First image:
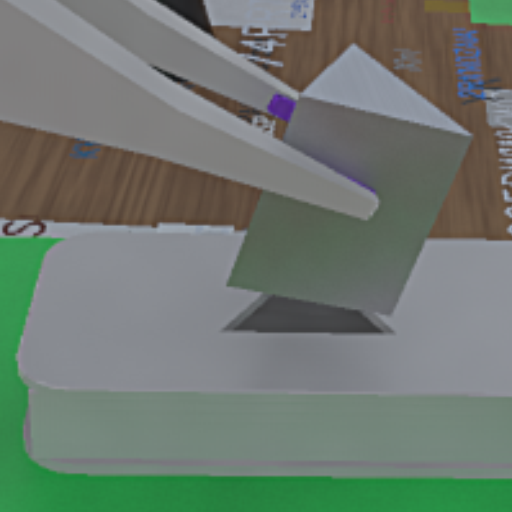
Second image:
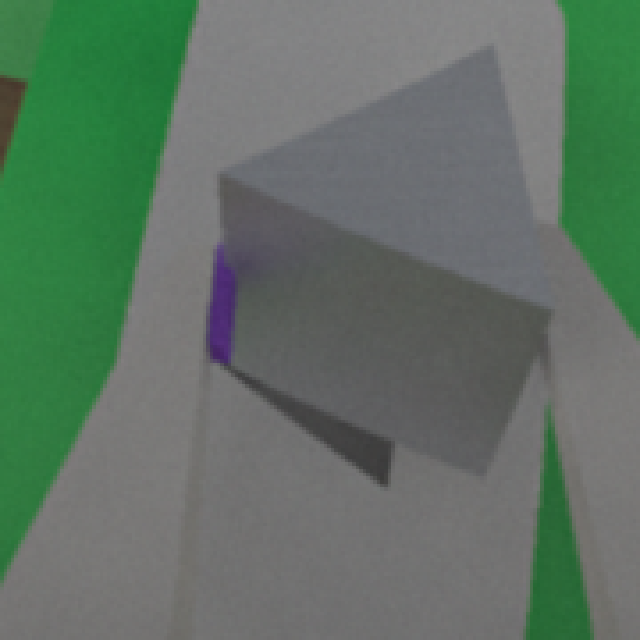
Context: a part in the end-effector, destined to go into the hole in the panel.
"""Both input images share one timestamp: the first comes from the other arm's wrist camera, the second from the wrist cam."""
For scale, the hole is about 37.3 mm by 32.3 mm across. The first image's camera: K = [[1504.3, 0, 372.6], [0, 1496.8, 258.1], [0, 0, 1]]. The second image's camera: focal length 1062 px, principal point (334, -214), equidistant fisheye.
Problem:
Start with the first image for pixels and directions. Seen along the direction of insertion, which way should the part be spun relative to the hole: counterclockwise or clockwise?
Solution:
It should be spun clockwise.
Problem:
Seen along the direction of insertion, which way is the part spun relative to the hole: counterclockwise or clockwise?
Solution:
It's spun counterclockwise.
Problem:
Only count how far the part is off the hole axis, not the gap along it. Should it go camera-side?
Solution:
No.
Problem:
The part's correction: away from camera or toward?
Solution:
Away from the camera.
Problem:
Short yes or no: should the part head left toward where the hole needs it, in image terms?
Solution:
No
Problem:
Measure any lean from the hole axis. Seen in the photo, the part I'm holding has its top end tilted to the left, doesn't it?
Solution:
No
